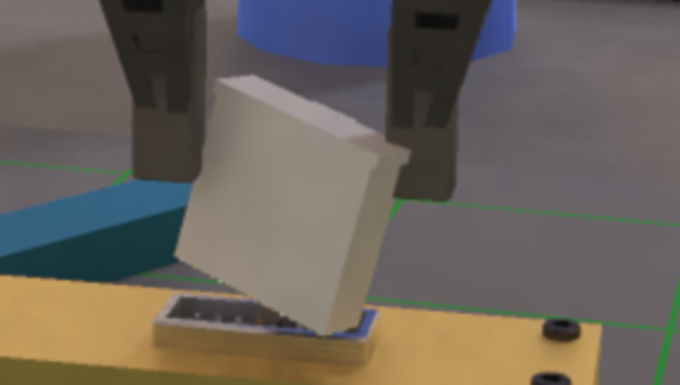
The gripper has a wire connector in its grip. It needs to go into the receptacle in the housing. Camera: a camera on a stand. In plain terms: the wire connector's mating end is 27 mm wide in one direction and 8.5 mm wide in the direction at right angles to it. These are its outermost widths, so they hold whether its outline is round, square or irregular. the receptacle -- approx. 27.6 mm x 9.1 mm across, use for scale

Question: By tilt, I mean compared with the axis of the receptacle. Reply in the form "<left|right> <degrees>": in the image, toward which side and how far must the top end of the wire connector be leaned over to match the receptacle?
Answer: left 14
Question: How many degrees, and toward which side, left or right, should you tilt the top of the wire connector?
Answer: 14 degrees, left
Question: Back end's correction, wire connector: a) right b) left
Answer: b
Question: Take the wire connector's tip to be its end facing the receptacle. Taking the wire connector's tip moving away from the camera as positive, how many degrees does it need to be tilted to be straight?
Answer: -2°
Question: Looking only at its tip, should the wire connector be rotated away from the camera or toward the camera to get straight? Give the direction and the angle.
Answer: Toward the camera, 2°
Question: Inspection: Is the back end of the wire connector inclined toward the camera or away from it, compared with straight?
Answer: The back end is inclined 2° toward the camera.
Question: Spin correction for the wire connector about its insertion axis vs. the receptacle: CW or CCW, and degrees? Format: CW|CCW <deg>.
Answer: CCW 25
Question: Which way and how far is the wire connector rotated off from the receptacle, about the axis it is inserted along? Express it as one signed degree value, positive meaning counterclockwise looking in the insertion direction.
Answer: -25°
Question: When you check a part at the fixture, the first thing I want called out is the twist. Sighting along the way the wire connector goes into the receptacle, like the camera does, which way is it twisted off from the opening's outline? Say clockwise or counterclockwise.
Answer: clockwise
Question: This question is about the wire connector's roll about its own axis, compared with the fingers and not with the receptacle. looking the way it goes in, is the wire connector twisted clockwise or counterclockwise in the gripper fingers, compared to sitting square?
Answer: clockwise
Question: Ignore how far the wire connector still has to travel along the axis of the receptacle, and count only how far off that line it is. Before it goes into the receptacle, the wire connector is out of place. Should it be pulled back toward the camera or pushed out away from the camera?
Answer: Pushed out
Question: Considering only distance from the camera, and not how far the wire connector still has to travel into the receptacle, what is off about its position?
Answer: It is too close to the camera
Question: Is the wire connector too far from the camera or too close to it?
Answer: Too close to the camera, by 3.3 mm.
